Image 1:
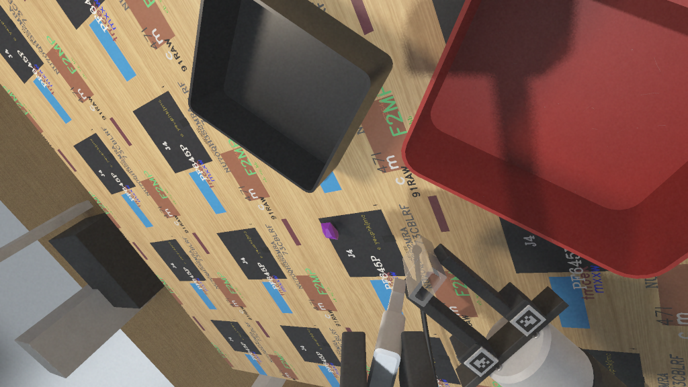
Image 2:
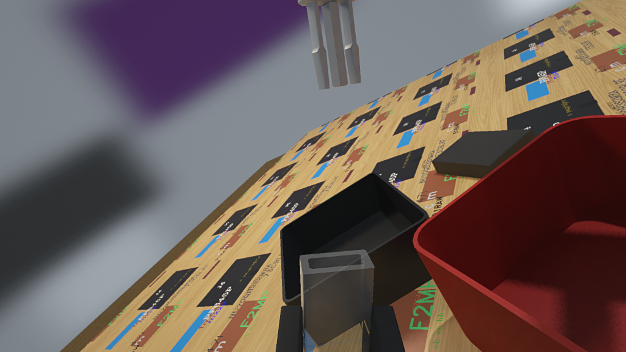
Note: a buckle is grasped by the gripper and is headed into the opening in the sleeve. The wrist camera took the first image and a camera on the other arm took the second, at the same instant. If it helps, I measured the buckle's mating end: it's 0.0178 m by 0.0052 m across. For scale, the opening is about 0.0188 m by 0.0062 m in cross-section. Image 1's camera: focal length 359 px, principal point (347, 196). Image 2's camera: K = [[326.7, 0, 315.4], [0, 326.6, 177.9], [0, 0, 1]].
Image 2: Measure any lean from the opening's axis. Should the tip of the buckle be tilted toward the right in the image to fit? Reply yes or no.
no
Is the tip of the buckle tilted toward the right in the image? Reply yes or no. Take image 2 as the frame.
yes
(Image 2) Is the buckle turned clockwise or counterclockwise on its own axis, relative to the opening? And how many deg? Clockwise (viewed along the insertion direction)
22° counterclockwise
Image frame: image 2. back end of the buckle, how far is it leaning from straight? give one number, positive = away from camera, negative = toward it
+3°
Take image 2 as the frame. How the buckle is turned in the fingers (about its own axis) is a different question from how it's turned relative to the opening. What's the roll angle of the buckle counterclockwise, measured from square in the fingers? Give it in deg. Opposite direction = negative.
-11
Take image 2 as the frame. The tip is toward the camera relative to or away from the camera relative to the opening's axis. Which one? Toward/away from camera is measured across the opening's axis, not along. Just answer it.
Away
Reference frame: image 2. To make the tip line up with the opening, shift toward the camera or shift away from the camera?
Toward
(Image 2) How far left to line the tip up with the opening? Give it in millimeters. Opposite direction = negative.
0.9
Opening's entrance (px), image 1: (427, 287)
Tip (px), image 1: (396, 294)
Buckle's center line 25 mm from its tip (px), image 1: (390, 329)
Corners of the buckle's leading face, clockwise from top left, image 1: (394, 277), (406, 280), (398, 311), (387, 308)
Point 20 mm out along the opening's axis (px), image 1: (432, 303)
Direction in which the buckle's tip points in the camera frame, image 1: [0.22, -0.27, 0.94]
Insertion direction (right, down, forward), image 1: [0.09, -0.20, 0.98]
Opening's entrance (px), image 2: (335, 261)
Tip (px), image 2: (340, 86)
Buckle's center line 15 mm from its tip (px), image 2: (334, 43)
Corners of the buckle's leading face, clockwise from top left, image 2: (318, 89), (353, 83), (361, 82), (325, 89)
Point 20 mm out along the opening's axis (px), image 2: (336, 208)
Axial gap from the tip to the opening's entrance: 55.8 mm
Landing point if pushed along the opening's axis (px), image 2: (338, 220)
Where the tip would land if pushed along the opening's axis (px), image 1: (392, 250)
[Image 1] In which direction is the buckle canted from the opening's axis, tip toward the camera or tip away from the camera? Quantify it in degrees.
2° toward
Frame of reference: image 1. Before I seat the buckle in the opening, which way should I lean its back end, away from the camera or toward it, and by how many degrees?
Toward the camera, by 2 degrees.
